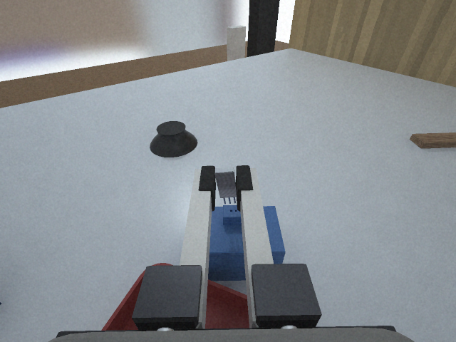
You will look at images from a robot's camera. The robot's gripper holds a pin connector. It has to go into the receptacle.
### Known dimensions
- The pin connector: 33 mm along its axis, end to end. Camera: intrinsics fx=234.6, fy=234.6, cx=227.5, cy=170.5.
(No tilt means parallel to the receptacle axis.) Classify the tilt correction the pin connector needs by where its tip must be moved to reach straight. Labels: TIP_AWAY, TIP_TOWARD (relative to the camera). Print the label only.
TIP_TOWARD

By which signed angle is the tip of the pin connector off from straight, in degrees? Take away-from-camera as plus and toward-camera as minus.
+6°

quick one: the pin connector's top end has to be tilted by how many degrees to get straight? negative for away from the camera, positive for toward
-6°

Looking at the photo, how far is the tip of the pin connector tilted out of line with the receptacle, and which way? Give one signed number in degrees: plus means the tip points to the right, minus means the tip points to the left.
6°

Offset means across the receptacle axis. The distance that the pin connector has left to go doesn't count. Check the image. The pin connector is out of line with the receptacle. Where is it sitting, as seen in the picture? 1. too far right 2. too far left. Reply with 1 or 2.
2

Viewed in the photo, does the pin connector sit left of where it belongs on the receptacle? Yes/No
Yes
